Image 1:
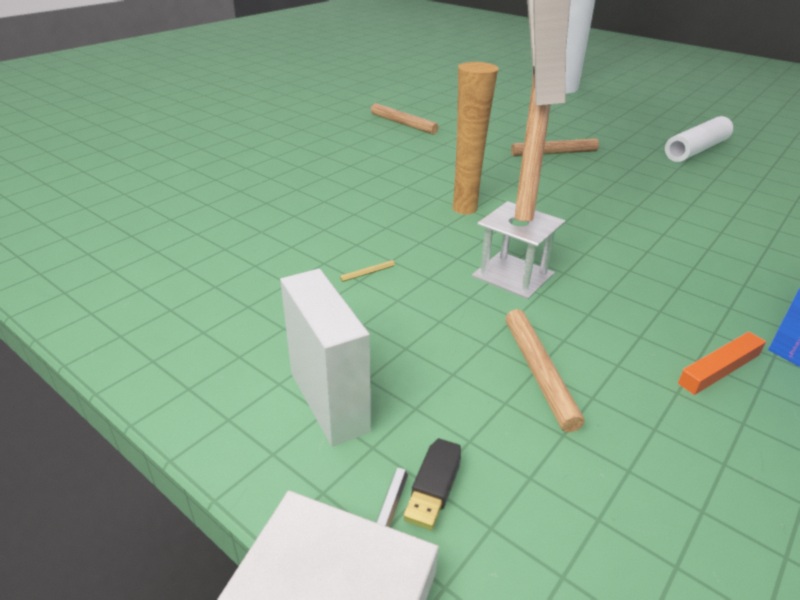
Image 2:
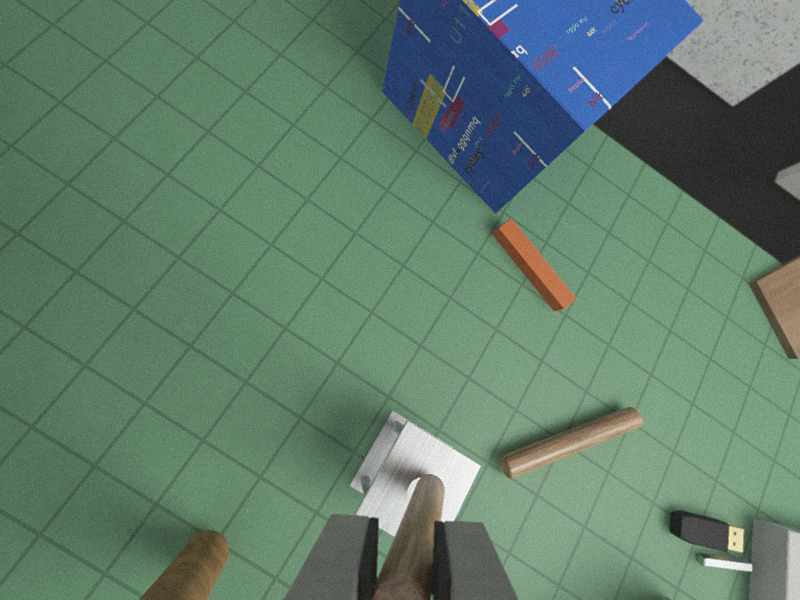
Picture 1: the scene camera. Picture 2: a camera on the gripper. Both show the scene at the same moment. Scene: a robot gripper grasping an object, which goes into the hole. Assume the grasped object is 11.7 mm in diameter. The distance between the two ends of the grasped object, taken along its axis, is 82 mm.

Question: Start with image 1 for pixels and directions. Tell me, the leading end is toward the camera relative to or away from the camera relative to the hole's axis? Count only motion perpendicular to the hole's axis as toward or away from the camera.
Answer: Toward
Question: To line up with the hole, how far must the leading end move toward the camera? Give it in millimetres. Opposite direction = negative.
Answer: -2.2
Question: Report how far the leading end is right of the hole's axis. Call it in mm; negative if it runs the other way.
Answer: 2.7
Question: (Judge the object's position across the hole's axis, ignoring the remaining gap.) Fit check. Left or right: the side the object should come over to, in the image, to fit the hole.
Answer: Left
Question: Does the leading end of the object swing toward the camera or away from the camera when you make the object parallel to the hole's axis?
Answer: Away
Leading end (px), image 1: (523, 219)
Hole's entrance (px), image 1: (518, 221)
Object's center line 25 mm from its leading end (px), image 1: (529, 177)
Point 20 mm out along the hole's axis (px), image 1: (523, 191)
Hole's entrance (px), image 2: (422, 493)
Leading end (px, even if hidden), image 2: (430, 489)
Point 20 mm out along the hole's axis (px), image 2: (436, 511)
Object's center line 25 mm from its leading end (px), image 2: (424, 510)
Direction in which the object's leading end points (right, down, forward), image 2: [0.15, 0.20, 0.97]
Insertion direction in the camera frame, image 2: [-0.18, 0.17, 0.97]
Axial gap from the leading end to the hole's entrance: 2.9 mm
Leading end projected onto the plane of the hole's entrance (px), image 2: (428, 487)
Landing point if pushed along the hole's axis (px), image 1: (523, 223)
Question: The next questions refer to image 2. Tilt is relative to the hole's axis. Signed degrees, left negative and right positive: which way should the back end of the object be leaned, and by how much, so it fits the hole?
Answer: +19°
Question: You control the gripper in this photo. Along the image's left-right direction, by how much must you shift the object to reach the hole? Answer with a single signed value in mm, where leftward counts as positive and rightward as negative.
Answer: +2.6 mm
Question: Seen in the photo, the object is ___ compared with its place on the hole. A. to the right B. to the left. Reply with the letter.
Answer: A
